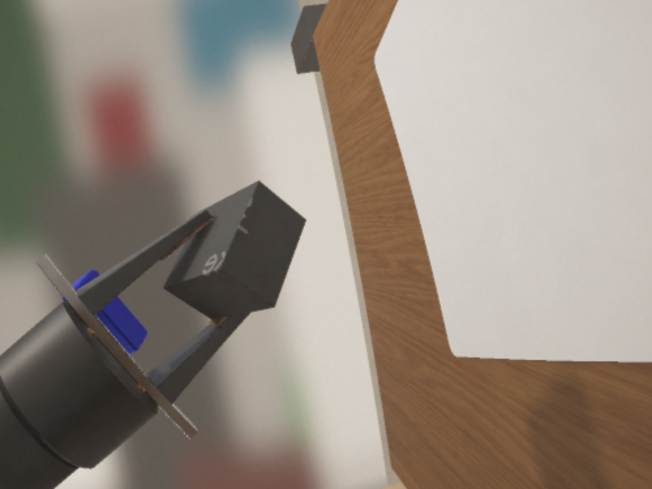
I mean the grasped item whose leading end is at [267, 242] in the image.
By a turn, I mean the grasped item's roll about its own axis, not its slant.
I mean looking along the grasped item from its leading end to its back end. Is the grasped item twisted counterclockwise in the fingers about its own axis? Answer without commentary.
Yes
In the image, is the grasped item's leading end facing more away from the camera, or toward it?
Toward
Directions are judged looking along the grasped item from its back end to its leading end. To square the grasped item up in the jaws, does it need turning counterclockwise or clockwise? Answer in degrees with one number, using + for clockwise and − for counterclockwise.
-19.1
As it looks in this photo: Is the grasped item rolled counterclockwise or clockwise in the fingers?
Counterclockwise
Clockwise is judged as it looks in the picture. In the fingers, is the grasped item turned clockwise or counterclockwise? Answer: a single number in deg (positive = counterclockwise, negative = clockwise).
19.1
